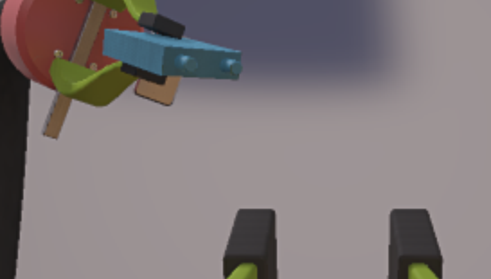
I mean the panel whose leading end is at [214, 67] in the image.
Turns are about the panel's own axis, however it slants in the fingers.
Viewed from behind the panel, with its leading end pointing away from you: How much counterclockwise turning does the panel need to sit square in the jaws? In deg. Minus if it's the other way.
17
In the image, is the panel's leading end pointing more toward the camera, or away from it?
toward
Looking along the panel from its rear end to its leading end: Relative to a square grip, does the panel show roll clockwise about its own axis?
yes
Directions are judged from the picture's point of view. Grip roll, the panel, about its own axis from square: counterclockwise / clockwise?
counterclockwise
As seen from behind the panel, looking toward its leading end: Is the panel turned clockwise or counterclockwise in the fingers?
clockwise
